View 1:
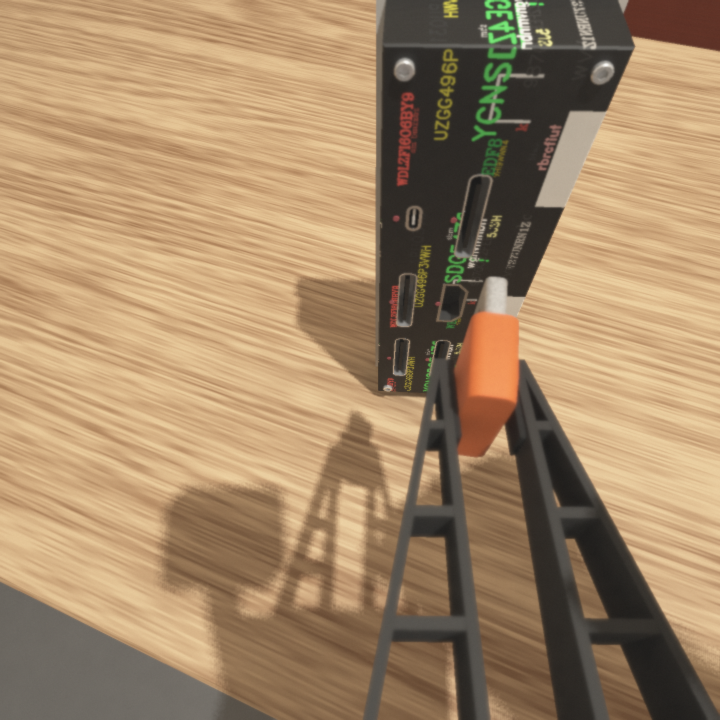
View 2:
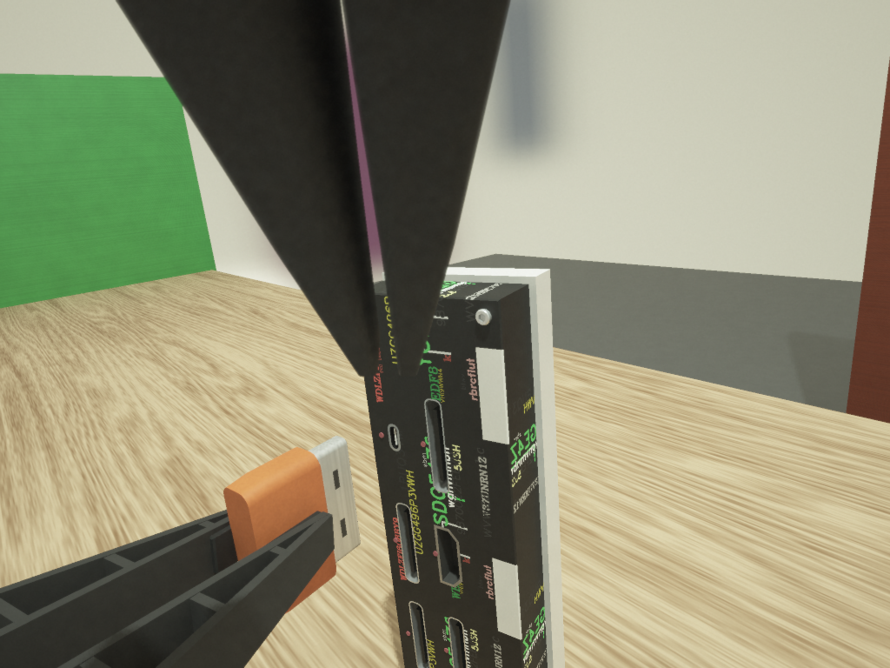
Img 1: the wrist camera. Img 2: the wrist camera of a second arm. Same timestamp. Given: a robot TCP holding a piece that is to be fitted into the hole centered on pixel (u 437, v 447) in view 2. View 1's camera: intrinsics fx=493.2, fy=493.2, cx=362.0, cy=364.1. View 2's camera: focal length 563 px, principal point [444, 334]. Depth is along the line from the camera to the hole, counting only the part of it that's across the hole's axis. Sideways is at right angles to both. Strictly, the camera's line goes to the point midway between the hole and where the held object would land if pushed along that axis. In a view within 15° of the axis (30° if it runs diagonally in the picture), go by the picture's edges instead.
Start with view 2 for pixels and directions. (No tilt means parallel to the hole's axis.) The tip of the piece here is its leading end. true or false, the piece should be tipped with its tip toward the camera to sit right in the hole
false
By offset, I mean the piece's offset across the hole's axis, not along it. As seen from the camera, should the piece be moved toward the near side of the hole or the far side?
far
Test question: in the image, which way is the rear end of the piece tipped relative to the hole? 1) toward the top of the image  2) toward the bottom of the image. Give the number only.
1
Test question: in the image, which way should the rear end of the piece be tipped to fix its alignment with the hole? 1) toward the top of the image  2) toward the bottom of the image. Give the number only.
2
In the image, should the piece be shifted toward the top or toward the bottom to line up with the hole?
Toward the bottom
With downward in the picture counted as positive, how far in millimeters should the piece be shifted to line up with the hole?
+6.5 mm
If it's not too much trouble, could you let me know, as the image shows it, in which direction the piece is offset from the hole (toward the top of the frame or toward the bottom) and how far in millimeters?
Toward the top of the frame, 6.5 mm
